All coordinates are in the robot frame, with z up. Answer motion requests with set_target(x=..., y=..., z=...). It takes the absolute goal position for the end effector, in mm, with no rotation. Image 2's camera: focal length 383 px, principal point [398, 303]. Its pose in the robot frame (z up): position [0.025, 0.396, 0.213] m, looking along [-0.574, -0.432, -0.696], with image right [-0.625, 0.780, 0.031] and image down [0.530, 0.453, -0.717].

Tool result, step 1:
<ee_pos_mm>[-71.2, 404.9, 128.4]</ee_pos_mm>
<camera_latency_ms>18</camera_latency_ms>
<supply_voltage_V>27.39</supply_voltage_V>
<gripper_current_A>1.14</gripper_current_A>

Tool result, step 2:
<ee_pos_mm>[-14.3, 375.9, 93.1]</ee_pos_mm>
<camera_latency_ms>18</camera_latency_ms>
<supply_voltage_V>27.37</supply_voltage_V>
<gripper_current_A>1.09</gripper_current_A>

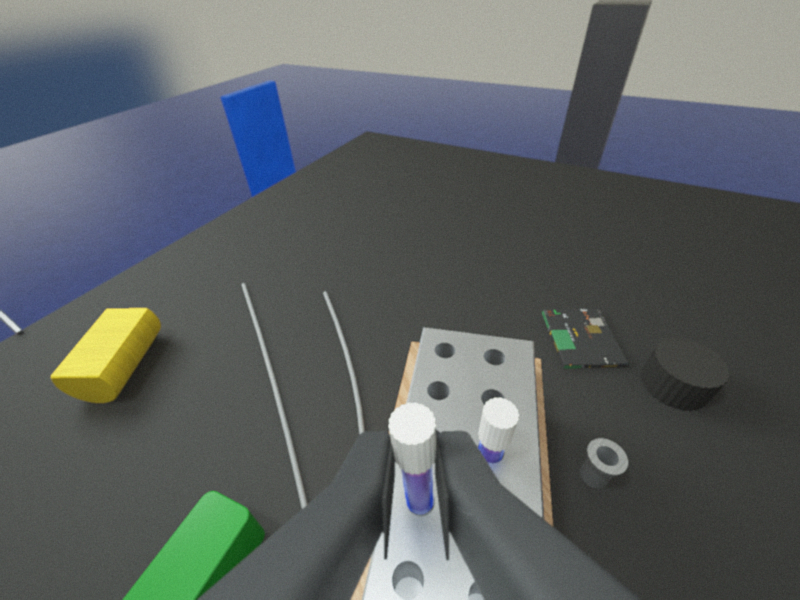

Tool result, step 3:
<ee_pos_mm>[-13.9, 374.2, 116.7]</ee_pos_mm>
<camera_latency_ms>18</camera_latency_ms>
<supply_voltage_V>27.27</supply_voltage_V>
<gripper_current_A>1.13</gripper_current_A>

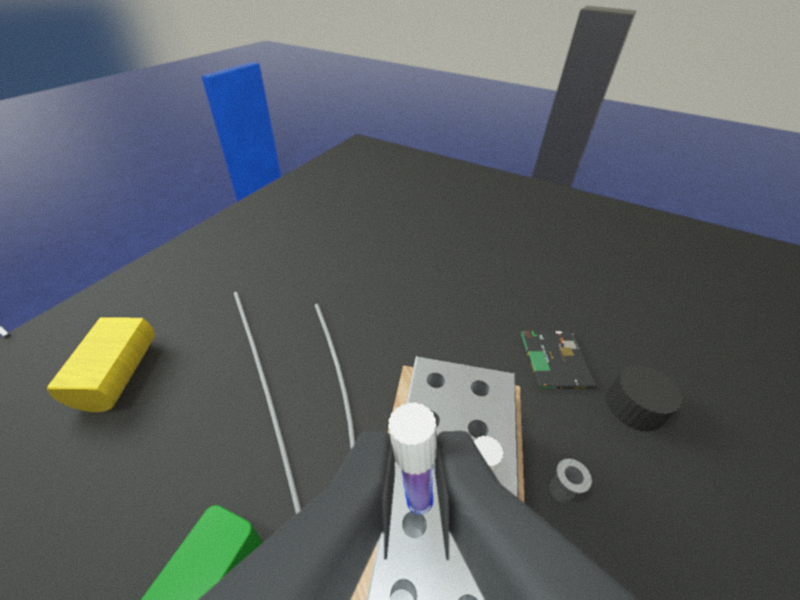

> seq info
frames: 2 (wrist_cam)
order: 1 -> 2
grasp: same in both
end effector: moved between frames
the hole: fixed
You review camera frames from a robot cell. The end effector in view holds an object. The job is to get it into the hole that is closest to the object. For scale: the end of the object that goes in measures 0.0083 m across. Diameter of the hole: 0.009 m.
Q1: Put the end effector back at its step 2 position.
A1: set_target(x=-14.3, y=375.9, z=93.1)
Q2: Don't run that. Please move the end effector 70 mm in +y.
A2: set_target(x=-13.9, y=444.2, z=116.7)
